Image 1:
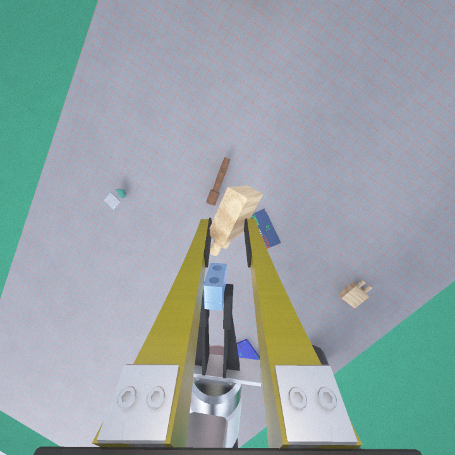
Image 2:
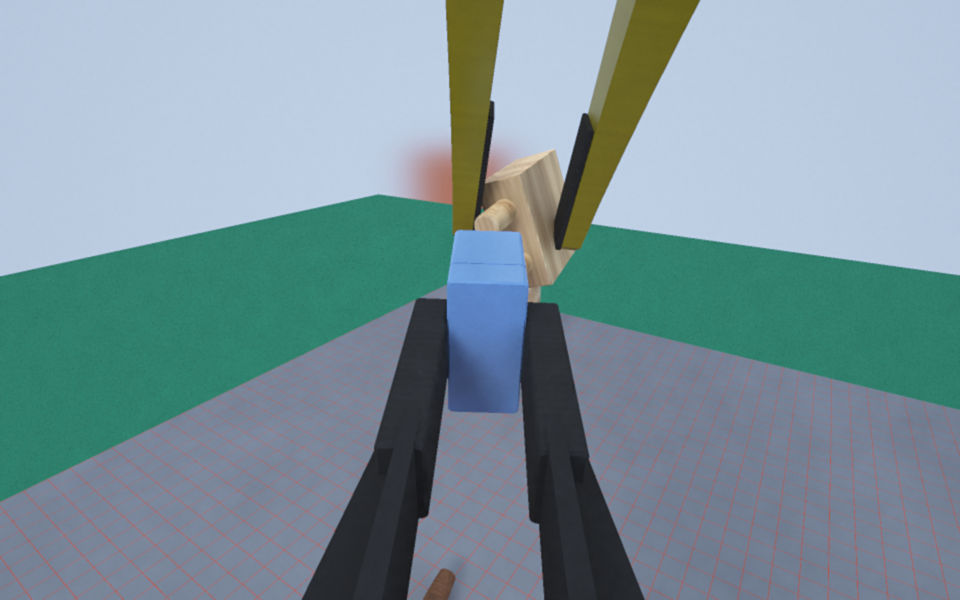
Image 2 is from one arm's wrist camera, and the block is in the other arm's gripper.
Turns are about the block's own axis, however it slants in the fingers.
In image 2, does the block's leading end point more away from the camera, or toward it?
toward
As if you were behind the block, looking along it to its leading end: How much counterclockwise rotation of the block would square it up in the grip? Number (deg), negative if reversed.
28
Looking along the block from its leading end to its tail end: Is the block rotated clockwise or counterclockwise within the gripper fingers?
counterclockwise
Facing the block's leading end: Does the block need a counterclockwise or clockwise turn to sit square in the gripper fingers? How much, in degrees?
clockwise, 28 degrees
